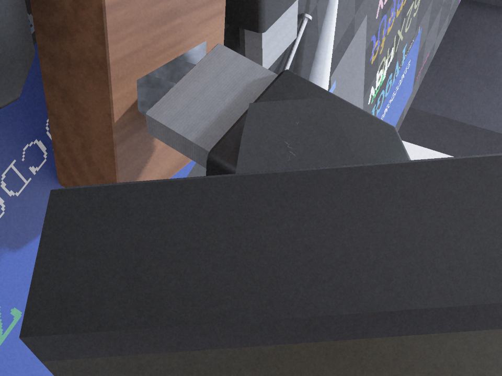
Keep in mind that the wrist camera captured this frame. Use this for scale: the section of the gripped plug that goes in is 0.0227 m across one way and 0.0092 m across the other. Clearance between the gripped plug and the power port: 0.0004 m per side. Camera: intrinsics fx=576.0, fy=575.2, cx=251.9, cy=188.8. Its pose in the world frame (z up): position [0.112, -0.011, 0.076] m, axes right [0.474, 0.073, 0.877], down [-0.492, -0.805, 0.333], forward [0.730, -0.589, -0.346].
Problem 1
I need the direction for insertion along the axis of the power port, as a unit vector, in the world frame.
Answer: [0.00, 0.00, -1.00]

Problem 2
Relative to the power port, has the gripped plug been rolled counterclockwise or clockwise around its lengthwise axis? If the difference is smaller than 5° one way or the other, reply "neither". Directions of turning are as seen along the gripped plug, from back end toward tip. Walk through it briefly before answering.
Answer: Across its tip, its midline runs from [146, 129] to [217, 59]
Matched to the power port, that would run from [146, 115] to [215, 72]
So it's rolled about 18° counterclockwise
=> counterclockwise

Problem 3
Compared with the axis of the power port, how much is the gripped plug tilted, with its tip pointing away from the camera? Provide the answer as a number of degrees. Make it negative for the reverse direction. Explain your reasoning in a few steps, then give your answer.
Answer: If it were straight, the gripped plug would be seen about 60° from end-on
It's seen about 66° from end-on
Its back end leans 66 - 60 = 6° away from the camera, so its tip points toward the camera
=> -6

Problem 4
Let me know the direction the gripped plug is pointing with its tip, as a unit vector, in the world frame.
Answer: [0.02, 0.21, -0.98]

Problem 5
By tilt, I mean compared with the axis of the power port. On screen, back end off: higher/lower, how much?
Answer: Lower, 11°

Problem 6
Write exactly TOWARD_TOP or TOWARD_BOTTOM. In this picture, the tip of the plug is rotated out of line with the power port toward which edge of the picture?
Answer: TOWARD_TOP

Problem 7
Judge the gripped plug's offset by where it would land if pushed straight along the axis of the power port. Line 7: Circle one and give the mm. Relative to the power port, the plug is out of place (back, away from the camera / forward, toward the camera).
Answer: Forward, toward the camera, 2.1 mm

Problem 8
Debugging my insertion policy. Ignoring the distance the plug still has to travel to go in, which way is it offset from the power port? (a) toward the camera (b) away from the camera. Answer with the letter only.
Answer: a

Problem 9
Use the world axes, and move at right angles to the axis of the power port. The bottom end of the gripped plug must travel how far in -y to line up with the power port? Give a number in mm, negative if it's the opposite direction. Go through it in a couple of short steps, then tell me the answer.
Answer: Move down in the image ≈ -1.3 mm, along [-0.52, -0.86, 0.00]
Move away from the camera ≈ 2.1 mm, along [0.86, -0.52, 0.00]
y: -1.3 × -0.86 + 2.1 × -0.52 = 0.0 mm
=> 0.0

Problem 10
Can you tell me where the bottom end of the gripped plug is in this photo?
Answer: [183, 92]

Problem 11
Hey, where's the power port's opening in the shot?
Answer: [174, 82]

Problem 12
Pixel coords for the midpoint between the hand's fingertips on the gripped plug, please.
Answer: [288, 149]

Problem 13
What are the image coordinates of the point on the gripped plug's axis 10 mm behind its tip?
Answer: [225, 117]

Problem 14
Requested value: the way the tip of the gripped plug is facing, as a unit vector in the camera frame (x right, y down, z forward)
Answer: [-0.83, -0.50, 0.23]

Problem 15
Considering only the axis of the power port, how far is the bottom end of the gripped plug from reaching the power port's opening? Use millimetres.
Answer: 3.8 mm

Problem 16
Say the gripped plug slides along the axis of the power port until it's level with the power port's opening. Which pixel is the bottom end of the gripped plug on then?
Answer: [167, 87]

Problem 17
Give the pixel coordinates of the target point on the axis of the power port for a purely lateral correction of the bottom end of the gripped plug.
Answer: [190, 87]
